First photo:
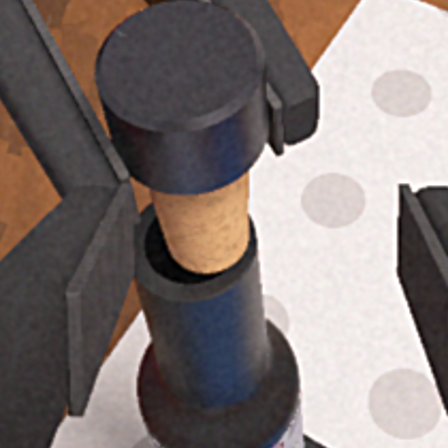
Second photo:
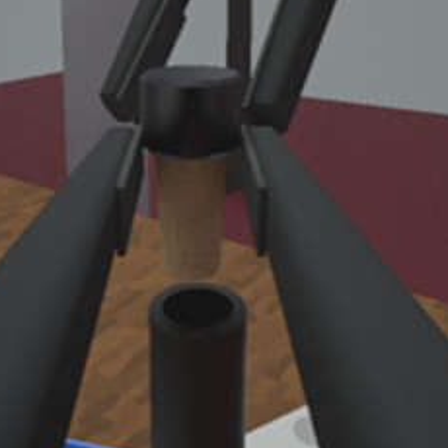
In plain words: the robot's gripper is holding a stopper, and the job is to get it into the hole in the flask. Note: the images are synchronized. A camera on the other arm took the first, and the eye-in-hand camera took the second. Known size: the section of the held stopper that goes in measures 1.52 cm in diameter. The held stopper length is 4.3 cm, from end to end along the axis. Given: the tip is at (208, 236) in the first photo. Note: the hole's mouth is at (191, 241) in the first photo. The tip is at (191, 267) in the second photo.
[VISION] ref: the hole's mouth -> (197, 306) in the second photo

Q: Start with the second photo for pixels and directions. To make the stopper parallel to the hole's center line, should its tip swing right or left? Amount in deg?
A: 0°
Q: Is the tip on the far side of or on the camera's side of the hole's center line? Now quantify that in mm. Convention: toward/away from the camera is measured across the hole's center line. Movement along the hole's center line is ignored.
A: 4.4 mm to the far side
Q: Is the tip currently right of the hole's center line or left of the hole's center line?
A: left
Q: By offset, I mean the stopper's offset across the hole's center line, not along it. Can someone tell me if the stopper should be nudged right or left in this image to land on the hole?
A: It should be nudged right.
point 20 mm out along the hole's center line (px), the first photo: (178, 173)
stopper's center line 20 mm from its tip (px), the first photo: (196, 164)
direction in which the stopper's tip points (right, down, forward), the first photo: [0.04, 0.61, 0.79]
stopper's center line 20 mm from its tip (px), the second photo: (191, 180)
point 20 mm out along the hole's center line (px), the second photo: (198, 218)
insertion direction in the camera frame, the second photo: [0.00, 0.99, 0.17]
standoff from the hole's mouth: 6.8 mm
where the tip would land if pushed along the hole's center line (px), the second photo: (191, 295)
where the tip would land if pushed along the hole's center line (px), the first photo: (211, 258)
